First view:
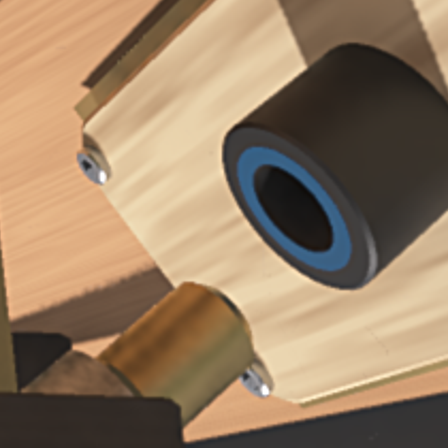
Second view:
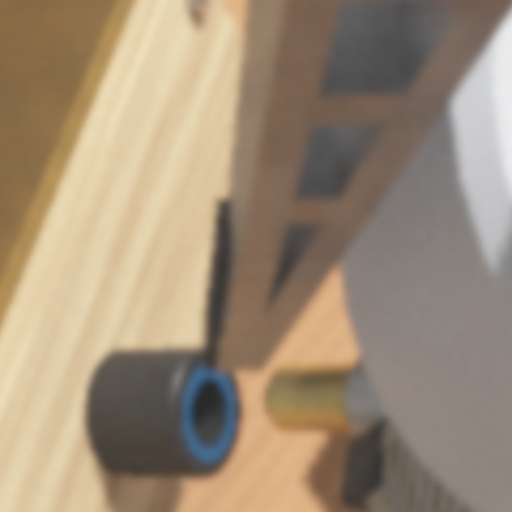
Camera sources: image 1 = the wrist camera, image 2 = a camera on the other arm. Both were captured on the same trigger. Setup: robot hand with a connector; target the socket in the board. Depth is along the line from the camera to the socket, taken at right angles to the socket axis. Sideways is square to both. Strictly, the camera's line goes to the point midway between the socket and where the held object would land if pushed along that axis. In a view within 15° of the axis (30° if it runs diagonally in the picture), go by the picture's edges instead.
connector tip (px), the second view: (275, 398)
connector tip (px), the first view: (225, 315)
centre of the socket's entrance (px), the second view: (209, 413)
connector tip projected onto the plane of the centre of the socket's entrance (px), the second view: (199, 397)
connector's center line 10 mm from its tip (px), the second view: (342, 398)
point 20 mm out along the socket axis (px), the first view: (142, 335)
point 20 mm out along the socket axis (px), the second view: (337, 414)
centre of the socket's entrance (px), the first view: (292, 208)
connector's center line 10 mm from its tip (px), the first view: (147, 384)
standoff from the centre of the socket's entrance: 12.1 mm
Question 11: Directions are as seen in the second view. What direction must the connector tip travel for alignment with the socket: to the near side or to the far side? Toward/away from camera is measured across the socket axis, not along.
far side
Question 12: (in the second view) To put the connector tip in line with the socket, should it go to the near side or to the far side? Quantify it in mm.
2.5 mm to the far side
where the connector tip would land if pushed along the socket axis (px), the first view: (313, 238)
